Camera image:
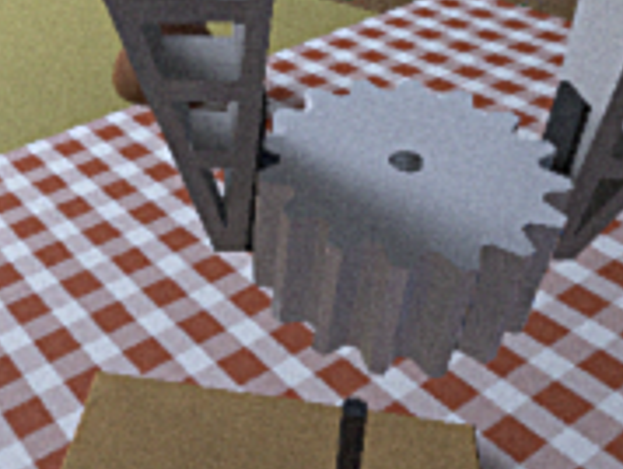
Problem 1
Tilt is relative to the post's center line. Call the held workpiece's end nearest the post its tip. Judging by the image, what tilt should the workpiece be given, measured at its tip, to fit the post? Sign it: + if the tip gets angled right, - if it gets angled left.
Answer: 3°
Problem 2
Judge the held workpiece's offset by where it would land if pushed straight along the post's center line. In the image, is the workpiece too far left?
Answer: No
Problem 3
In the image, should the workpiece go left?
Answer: Yes
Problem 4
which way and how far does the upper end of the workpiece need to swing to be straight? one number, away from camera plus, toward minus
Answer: +6°
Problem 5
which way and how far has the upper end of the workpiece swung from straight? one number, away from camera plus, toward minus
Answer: -6°
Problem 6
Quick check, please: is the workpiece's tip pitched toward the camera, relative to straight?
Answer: No
